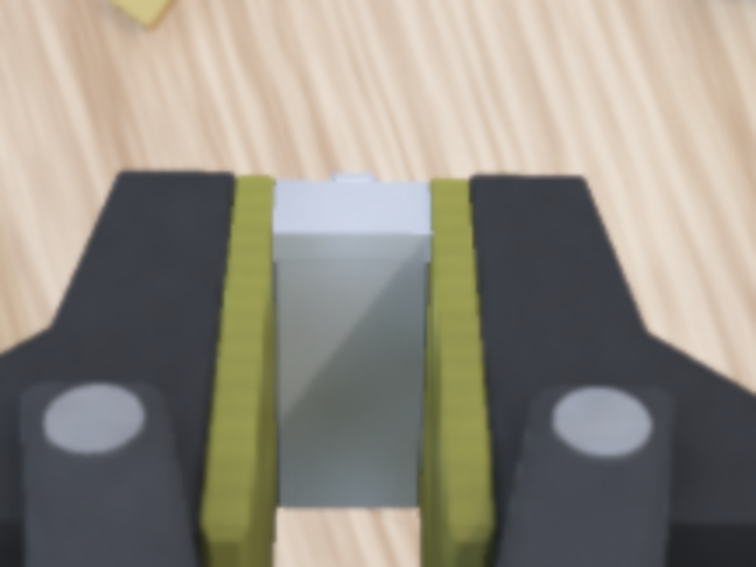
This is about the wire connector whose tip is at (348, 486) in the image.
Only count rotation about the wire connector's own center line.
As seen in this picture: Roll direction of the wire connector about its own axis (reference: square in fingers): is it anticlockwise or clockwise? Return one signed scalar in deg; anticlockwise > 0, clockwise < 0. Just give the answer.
0.0

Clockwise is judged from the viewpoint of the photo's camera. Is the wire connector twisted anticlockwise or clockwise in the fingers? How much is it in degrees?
0.0°
